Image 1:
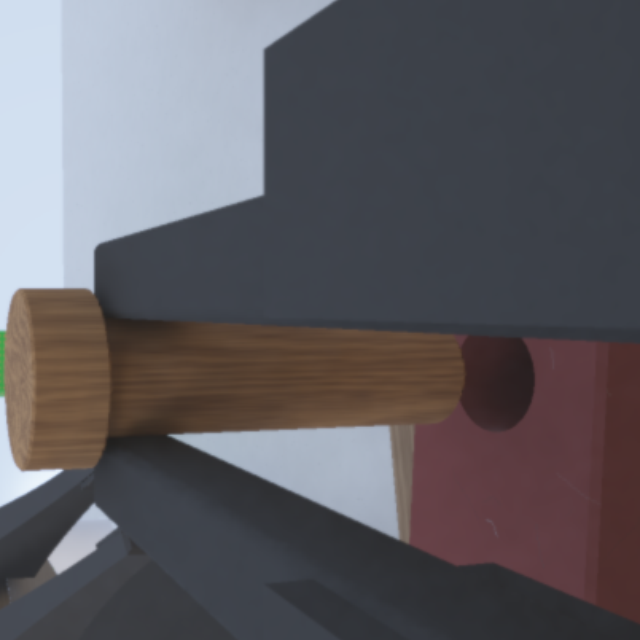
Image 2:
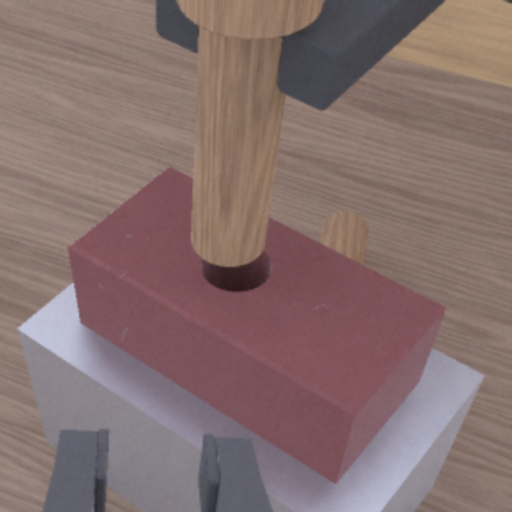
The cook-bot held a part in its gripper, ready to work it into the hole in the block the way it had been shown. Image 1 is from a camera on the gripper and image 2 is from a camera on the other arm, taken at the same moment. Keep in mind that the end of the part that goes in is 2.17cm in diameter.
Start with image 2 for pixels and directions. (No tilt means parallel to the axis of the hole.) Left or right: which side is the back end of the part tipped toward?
Right
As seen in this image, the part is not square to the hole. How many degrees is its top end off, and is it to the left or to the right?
2 degrees, to the right
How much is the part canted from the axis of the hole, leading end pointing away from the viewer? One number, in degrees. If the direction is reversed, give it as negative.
+1
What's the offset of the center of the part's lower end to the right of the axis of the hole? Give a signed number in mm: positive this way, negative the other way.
-3
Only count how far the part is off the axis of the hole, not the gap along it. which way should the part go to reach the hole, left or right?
right
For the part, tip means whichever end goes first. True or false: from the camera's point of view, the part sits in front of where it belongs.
True
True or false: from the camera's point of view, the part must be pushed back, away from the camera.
True
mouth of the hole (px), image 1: [492, 377]
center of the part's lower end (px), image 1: [435, 369]
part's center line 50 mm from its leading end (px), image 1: [205, 374]
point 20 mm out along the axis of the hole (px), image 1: [406, 375]
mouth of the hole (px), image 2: [236, 265]
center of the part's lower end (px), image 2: [227, 244]
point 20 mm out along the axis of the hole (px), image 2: [239, 214]
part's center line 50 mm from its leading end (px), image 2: [241, 92]
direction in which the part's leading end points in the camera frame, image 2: [-0.02, 0.54, 0.84]
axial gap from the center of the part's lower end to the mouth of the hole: 11 mm
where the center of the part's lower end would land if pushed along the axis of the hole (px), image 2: [226, 271]
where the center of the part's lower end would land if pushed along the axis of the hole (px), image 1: [479, 370]
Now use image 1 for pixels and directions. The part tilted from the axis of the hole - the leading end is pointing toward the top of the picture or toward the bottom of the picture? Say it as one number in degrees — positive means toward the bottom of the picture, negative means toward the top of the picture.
-2
